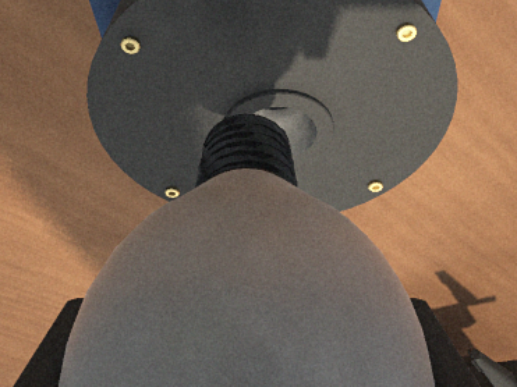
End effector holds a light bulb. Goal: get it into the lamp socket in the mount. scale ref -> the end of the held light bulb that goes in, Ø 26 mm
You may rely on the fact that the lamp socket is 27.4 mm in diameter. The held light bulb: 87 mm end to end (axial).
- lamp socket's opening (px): [277, 134]
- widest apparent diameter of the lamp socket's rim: 78 px
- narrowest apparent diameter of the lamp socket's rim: 52 px
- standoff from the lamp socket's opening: 20.4 mm
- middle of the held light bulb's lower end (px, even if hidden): [246, 150]
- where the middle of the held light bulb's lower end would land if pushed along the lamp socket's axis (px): [247, 101]
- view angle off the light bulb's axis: 34.5°

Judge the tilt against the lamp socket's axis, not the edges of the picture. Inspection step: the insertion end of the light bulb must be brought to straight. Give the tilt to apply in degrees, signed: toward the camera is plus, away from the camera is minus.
15.8°

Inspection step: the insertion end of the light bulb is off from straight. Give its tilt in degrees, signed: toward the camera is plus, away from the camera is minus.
-15.8°
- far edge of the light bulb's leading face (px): [248, 183]

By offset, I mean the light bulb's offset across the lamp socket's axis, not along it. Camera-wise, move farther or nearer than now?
Farther

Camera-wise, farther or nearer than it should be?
Nearer
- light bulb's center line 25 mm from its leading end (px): [246, 211]
